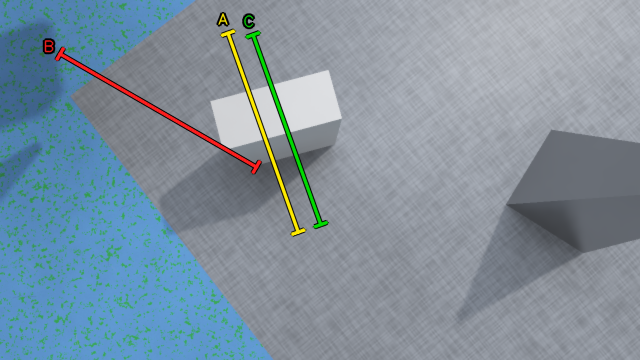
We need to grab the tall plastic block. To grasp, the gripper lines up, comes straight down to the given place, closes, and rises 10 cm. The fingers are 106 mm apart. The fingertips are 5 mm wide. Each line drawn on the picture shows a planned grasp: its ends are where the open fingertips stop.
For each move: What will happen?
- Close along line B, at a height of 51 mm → A finger catches its edge, and pushes it aside.
